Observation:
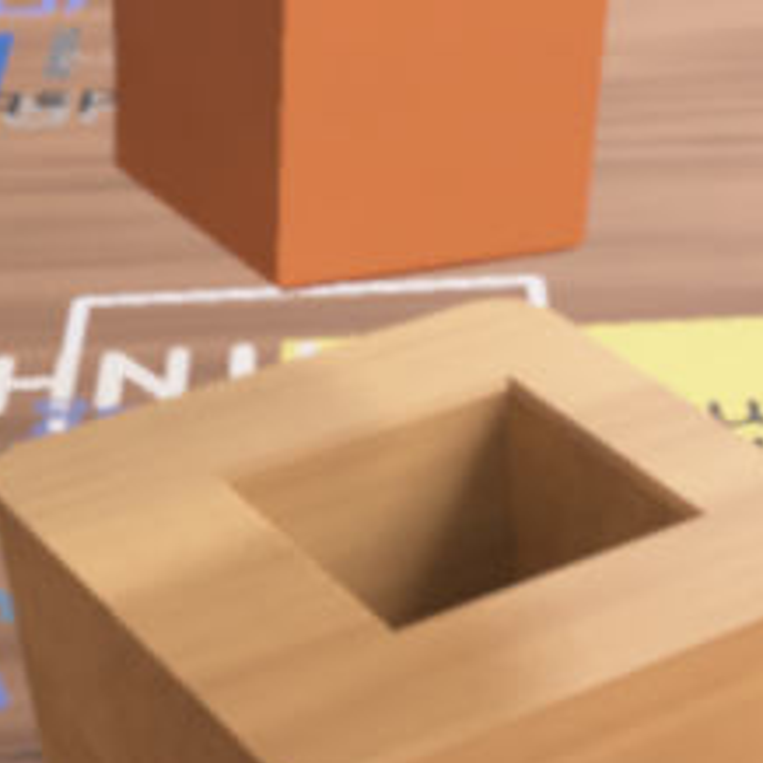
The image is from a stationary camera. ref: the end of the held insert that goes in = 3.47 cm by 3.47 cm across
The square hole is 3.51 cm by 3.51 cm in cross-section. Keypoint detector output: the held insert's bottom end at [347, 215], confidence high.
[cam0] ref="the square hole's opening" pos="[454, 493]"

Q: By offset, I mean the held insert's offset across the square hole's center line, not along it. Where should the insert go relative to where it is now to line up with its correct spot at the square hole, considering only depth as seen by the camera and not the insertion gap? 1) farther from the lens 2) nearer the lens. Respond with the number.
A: 2
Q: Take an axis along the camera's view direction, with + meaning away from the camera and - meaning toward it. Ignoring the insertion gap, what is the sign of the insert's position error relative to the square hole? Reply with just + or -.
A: +
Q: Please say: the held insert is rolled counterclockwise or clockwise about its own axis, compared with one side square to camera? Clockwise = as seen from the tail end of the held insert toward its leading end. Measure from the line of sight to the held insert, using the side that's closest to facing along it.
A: Counterclockwise
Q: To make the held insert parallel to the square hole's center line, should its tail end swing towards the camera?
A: Yes
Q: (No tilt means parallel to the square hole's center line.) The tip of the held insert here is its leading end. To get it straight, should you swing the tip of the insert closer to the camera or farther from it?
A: farther
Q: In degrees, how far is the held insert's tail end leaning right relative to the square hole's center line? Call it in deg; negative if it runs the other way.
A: 7
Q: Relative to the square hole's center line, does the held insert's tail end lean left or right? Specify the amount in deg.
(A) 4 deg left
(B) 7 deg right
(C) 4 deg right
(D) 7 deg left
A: B
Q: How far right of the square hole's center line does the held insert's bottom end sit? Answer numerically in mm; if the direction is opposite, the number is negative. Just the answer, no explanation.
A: -8.7
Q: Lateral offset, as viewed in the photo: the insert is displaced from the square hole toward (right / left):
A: Left
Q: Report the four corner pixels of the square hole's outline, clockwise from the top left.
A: [221, 474], [506, 380], [693, 513], [394, 625]
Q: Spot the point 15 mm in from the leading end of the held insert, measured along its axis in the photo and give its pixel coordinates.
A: [353, 67]
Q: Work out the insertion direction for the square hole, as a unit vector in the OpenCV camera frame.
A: [0.01, 0.78, 0.63]
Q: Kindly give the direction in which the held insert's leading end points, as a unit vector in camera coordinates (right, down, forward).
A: [-0.11, 0.82, 0.56]
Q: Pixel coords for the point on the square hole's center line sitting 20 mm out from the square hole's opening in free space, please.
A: [442, 314]
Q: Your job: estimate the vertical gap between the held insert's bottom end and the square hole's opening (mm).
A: 23.1 mm
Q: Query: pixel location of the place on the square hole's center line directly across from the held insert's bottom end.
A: [440, 284]
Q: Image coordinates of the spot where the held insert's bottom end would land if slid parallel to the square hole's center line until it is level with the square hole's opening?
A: [365, 418]
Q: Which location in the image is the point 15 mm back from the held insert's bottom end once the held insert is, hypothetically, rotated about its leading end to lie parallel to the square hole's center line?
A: [334, 70]
